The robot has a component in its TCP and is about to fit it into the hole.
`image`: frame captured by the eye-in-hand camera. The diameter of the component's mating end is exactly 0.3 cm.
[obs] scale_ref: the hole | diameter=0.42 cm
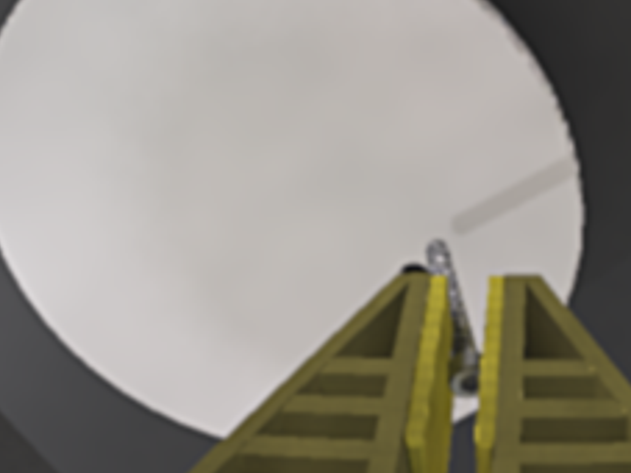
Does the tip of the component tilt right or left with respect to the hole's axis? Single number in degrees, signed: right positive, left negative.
-13.6

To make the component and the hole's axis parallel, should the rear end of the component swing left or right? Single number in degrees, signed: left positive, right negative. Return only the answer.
13.6

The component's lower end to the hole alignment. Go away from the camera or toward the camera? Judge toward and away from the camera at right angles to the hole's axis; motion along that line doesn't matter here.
Away

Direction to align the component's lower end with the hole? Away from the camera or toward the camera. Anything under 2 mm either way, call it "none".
Away

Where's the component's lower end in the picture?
(436, 248)

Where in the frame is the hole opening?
(414, 276)

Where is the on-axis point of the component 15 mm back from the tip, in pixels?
(455, 324)

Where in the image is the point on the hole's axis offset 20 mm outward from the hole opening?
(394, 381)

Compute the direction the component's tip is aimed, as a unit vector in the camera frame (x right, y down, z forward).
[-0.24, -0.50, 0.83]

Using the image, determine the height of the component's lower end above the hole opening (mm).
2 mm

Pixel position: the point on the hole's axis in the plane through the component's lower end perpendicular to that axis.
(412, 286)

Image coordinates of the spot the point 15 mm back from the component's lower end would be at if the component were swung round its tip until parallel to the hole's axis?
(422, 325)

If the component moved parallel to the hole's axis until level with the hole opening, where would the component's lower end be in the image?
(438, 239)

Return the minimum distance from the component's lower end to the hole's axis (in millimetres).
7 mm

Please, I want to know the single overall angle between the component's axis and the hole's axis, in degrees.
13.8 degrees
